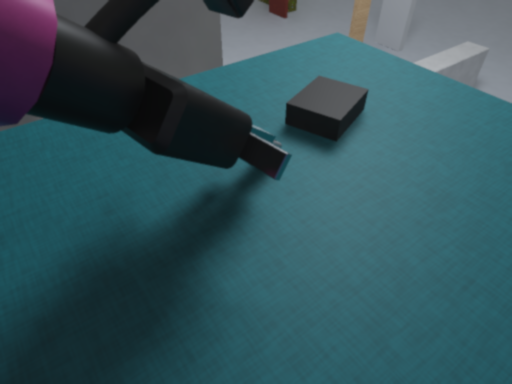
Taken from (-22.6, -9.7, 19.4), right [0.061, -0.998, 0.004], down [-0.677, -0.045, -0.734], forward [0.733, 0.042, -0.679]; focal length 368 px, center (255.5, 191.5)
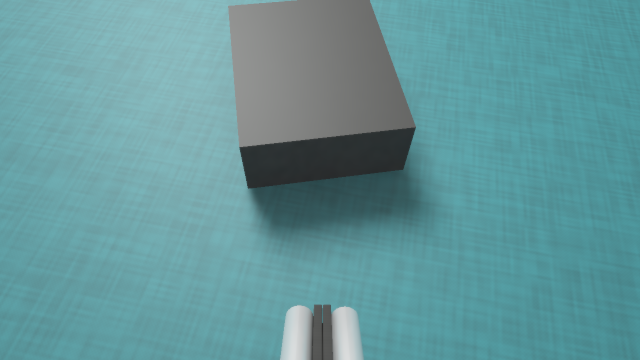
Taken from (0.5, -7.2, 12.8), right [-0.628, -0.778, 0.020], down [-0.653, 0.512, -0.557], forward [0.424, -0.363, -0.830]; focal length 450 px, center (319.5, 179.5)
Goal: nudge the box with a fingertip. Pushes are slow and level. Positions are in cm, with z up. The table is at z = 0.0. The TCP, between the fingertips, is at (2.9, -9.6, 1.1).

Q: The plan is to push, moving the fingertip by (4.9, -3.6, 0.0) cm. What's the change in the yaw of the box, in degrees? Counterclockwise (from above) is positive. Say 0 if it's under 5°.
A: 0

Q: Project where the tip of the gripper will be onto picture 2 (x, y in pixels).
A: (314, 139)

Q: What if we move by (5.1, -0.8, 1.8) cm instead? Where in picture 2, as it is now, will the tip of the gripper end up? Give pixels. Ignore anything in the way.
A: (231, 141)

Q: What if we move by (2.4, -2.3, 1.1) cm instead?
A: (331, 194)
